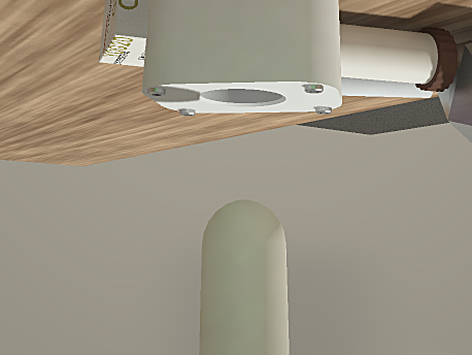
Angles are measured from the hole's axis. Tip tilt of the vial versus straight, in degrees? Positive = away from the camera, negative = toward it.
+4°

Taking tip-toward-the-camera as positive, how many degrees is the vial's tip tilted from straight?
-4 degrees

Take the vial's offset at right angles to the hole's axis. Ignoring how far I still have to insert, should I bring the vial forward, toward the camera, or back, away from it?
I should bring it forward.

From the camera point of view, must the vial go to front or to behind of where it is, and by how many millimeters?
To front, 4 mm

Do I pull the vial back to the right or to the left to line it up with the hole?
left

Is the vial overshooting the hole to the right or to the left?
right

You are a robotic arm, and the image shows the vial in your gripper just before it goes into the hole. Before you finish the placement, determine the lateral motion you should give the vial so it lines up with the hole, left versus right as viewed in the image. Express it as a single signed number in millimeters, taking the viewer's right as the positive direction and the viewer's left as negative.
-1 mm
